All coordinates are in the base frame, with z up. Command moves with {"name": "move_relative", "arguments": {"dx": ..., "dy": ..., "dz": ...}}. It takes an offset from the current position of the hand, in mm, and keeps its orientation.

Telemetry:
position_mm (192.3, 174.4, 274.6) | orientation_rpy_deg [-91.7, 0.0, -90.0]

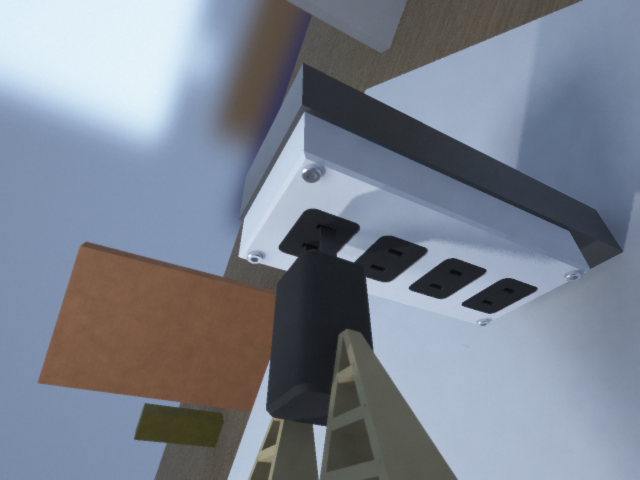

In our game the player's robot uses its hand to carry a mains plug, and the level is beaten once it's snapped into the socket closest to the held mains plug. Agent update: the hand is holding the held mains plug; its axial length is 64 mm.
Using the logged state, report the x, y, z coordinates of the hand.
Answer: (192.3, 174.4, 274.6)
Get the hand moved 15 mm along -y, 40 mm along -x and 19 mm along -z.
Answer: {"name": "move_relative", "arguments": {"dx": -40.0, "dy": -15.0, "dz": -19.0}}
